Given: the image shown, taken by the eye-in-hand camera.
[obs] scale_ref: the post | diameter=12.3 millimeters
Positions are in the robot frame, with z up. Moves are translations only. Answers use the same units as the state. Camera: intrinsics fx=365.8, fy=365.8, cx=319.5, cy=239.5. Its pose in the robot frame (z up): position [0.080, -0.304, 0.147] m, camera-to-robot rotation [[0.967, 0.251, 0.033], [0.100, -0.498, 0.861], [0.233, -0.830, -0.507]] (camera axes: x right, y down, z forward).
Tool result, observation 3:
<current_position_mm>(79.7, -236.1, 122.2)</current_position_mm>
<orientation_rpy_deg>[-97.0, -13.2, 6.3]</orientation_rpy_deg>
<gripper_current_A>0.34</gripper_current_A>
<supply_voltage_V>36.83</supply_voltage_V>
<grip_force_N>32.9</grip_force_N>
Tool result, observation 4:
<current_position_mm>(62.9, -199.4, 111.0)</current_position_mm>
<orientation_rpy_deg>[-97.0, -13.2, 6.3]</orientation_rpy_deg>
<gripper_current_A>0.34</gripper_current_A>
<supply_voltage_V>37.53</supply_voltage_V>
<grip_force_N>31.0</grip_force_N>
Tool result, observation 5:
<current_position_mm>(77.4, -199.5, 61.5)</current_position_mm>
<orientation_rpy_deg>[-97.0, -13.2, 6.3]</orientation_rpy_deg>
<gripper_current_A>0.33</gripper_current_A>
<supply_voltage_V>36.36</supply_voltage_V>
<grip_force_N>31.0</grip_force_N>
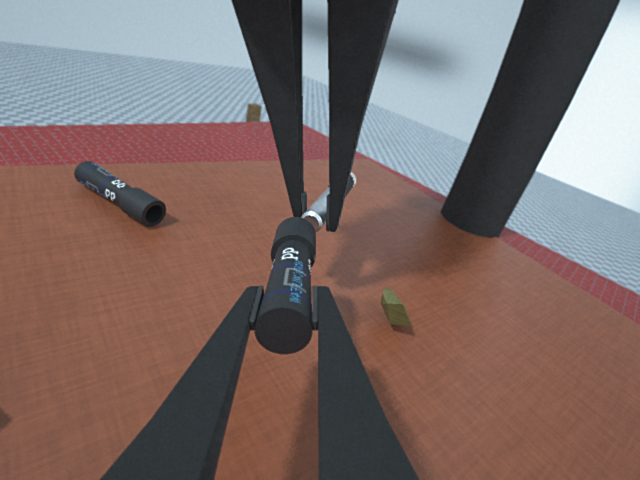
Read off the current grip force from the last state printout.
31.0 N

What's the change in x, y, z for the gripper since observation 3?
(-2.3, 36.6, -60.7)
